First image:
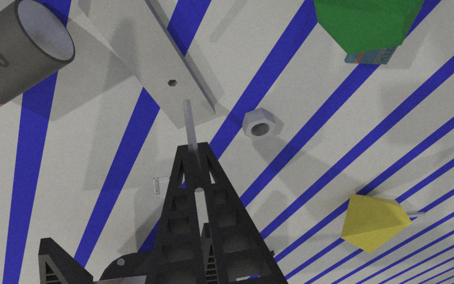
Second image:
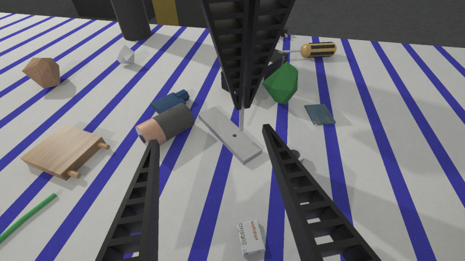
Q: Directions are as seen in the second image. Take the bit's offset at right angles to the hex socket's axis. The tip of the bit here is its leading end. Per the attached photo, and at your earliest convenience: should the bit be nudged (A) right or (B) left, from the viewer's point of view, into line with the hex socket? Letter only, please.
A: B
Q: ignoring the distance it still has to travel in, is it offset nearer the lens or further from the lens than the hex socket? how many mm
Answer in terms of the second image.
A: nearer the lens, 2 mm
